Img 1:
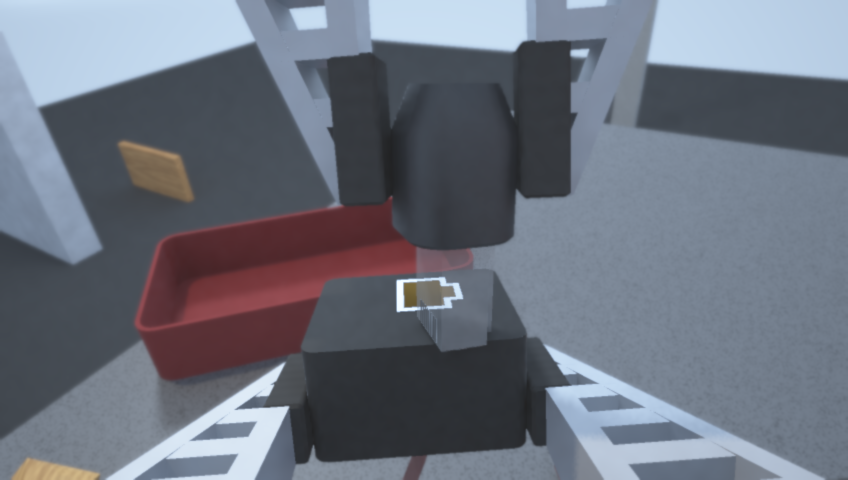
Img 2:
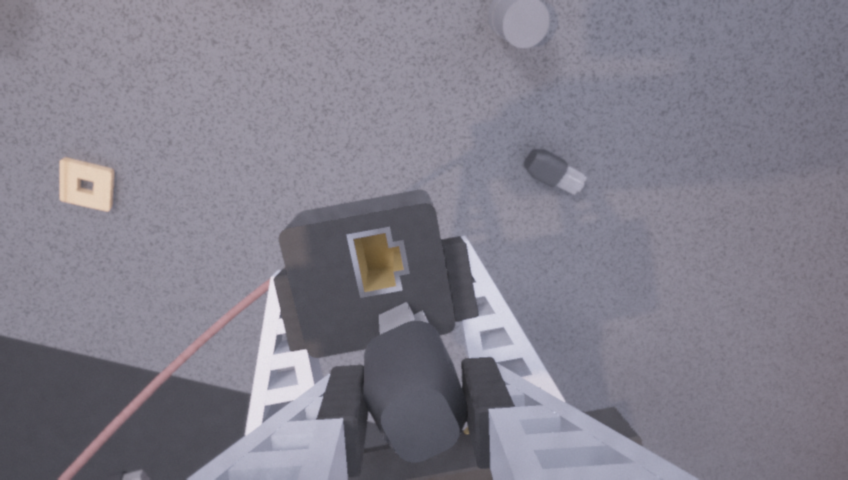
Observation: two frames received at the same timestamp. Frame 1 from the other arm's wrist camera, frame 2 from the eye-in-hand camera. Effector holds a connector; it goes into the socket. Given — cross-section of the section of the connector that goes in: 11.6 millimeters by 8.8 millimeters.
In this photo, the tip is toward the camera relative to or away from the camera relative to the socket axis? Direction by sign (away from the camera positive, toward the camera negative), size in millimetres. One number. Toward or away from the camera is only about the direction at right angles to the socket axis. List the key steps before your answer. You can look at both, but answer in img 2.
Img 2: tip at (404, 330), socket at (374, 262)
Img 1: tip at (449, 331), socket at (422, 293)
Let g be the gap along the axis, d the offset away from img 2's camera, and s the offset to the right in img 2
s ≈ 6.6 mm
In img 2 it looks 13.7 mm out along the axis: 0.29 g + 0.95 d - 0.1 s = 13.7
In img 1 it looks -5.7 mm out along the axis: 0.92 g - 0.38 d - 0.07 s = -5.7
Solving: g = 0.5 mm, d = 15.0 mm
Answer: 15.0
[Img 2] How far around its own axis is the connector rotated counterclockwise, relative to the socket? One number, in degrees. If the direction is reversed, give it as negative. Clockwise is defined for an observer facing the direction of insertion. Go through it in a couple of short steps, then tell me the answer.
Across its tip, its midline runs from (385, 339) to (422, 322)
Matched to the socket, that would run from (384, 334) to (424, 326)
So it's rolled about 14° counterclockwise
Answer: 14
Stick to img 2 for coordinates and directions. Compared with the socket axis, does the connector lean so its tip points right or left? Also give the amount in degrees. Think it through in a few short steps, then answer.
Tip at (404, 330)
30 mm back along its center line: (417, 408)
If it were straight, that would be at (407, 409)
The difference has a component of 9.8 px right
At about 6.28 px/mm, that's 9.8 / 6.28 = 1.6 mm
Its rear end leans asin(1.6 / 30) = 3° that way, so its tip points left
Answer: left, 3 degrees
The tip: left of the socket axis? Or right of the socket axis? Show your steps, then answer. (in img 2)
Tip at (404, 330), socket at (374, 262)
Gap along the axis ≈ 0.5 mm
Pushed straight in, it lands at (404, 329)
Its miss has a component of 30.9 px right
Scale that way ≈ 4.72 px/mm
Offset = 30.9 / 4.72 = 6.5 mm
Answer: right
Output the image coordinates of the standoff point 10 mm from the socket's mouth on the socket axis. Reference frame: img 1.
(419, 239)
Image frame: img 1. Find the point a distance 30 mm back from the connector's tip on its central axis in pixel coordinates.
(452, 121)
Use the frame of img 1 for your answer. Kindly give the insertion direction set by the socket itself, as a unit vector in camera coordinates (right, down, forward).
[0.05, 0.96, 0.27]
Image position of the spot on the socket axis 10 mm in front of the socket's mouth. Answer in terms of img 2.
(372, 278)
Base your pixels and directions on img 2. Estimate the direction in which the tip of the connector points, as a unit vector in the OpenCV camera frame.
[-0.10, -0.23, 0.97]
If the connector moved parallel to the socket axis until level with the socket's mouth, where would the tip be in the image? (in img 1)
(449, 333)
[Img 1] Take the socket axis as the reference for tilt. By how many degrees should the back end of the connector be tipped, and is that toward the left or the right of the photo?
3°, toward the left.
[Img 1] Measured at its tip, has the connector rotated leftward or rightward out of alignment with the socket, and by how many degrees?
Leftward, 3°
